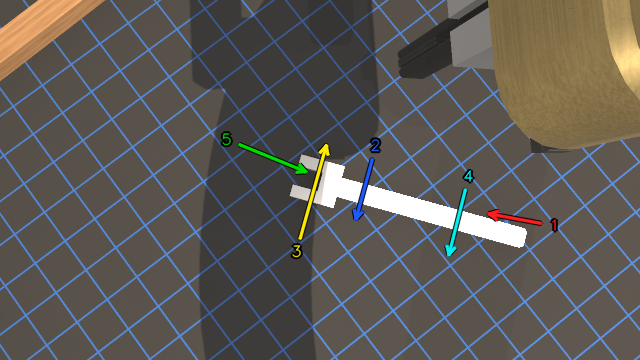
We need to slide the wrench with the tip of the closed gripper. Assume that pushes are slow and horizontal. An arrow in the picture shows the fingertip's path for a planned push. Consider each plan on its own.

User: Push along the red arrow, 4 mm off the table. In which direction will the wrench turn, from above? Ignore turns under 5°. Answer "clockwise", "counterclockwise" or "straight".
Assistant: straight

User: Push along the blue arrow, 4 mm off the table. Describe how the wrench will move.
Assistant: It slides, and turns counterclockwise by about 20° (seen from above).

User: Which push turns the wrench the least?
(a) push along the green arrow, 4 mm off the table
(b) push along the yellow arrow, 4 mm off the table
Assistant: (a)
